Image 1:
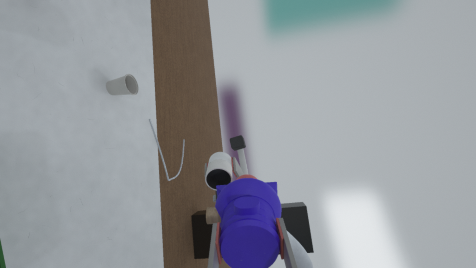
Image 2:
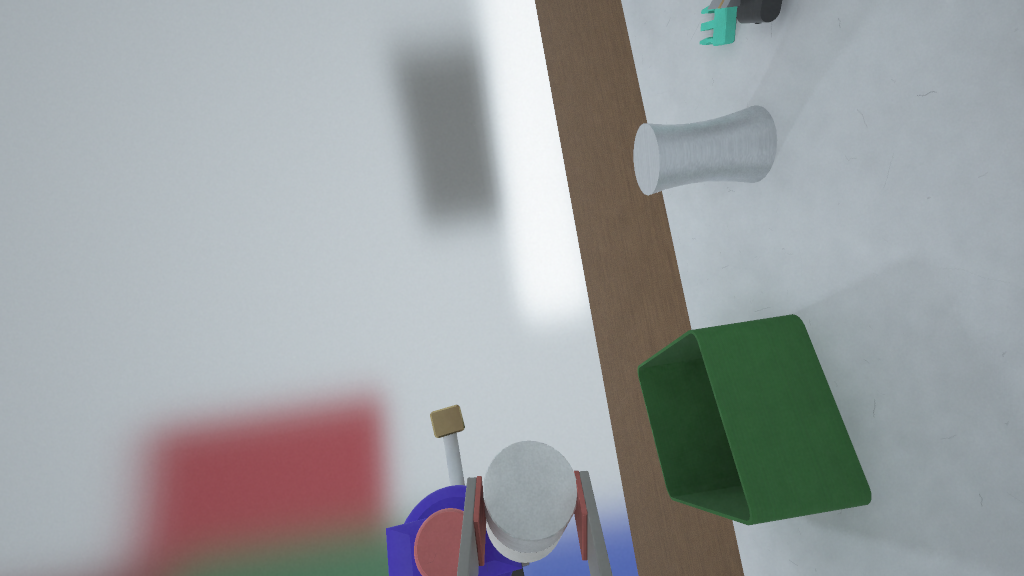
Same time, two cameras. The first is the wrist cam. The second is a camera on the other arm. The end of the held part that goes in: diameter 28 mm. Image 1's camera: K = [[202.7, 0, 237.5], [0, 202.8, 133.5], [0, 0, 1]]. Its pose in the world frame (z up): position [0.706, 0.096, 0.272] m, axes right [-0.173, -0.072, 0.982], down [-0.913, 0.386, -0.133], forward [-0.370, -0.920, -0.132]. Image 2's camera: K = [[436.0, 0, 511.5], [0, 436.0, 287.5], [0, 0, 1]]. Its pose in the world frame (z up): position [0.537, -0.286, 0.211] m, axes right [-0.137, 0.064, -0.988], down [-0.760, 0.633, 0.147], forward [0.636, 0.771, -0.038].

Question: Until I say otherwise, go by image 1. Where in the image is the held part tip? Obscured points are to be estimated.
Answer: (246, 184)

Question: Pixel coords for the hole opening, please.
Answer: (218, 179)

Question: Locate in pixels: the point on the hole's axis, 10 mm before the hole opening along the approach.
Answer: (218, 184)

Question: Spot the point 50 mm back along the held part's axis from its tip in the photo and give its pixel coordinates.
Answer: (248, 214)

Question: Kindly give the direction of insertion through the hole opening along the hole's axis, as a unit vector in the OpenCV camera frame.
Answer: [-0.02, -0.37, 0.93]

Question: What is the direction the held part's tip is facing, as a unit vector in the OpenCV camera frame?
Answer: [0.02, -0.26, 0.97]

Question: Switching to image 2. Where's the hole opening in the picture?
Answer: (524, 517)

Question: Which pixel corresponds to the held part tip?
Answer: (447, 545)

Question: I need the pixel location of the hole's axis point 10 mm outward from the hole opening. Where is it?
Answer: (523, 522)

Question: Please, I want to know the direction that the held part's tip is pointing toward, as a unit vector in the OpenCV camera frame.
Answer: [0.03, -0.54, -0.84]

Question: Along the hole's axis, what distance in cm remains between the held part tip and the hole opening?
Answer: 1.31 cm

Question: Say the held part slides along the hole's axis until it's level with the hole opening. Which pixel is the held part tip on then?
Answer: (444, 538)

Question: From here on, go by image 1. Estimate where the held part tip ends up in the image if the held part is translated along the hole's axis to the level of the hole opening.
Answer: (246, 177)

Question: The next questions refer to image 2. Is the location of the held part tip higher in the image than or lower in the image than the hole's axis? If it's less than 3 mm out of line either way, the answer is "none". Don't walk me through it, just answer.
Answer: lower

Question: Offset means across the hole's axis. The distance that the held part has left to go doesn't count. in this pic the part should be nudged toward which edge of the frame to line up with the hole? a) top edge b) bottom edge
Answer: a

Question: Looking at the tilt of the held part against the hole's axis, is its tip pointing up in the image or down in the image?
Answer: down

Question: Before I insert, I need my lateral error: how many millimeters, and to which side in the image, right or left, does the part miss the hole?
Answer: 30.6 mm, left

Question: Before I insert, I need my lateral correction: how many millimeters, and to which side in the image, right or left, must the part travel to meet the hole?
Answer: 30.6 mm, right

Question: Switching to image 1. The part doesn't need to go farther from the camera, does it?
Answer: Yes, it does.

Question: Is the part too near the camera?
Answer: Yes
